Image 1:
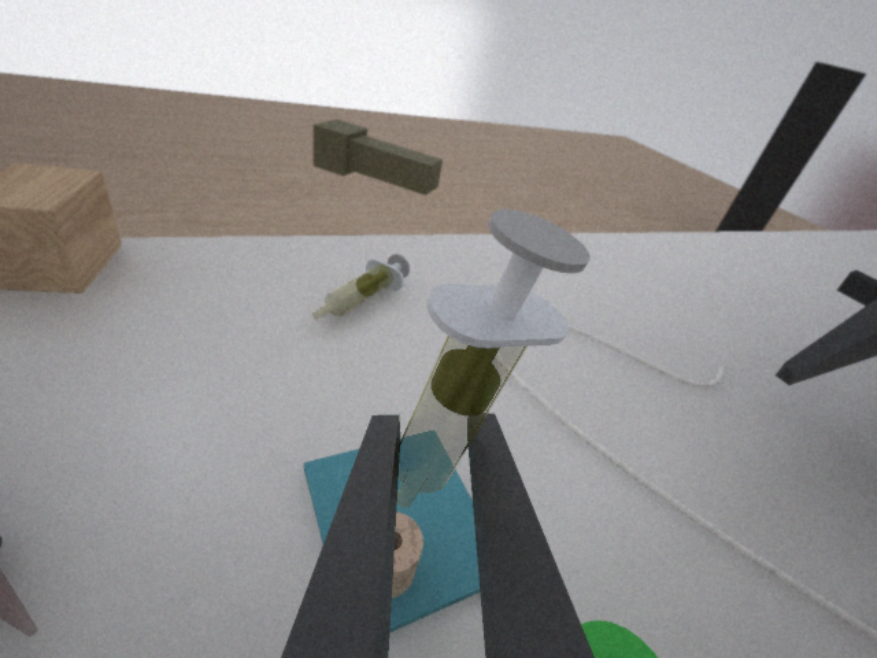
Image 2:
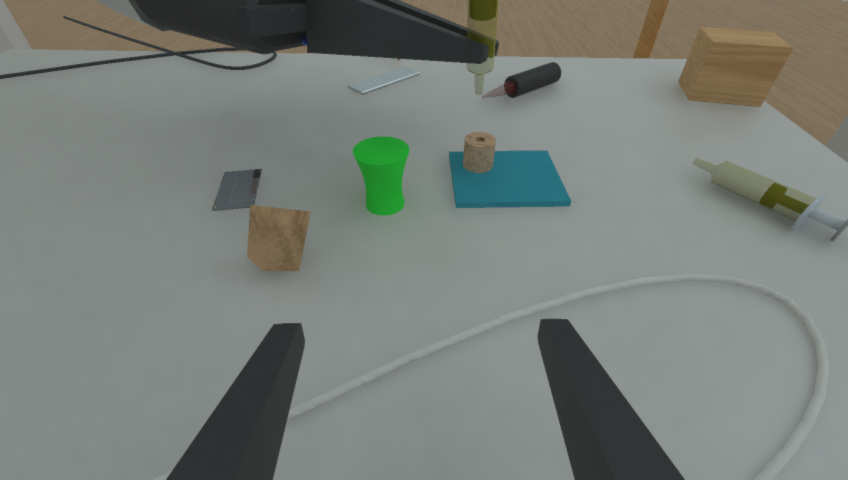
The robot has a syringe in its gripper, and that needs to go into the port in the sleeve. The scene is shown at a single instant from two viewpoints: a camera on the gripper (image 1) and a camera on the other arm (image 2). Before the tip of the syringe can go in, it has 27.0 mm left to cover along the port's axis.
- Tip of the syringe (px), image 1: [403, 500]
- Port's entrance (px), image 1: [392, 540]
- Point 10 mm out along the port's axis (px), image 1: [396, 522]
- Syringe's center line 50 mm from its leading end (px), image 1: [478, 356]
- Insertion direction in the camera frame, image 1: [-0.17, 0.79, 0.59]
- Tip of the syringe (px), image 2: [478, 92]
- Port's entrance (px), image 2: [480, 139]
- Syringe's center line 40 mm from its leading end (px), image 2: [482, 15]
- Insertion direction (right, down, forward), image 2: [0.00, 0.75, 0.67]
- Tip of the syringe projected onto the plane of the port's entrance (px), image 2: [474, 138]
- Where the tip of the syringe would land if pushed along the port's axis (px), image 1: [392, 552]
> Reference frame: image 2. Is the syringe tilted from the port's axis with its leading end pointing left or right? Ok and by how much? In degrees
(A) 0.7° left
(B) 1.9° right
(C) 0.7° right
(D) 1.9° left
B
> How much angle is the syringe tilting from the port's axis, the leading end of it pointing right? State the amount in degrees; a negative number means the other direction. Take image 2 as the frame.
1.9
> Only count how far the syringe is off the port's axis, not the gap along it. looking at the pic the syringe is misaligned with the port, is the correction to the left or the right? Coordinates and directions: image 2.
to the right
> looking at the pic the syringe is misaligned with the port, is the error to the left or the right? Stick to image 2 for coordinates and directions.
to the left
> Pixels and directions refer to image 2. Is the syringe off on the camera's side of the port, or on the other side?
the other side
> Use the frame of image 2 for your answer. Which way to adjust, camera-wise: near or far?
Near.
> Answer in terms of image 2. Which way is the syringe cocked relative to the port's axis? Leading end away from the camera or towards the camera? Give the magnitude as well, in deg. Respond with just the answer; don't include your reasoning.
Away, 8.9°
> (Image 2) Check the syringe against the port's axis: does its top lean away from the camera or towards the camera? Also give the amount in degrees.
Towards, 8.9°
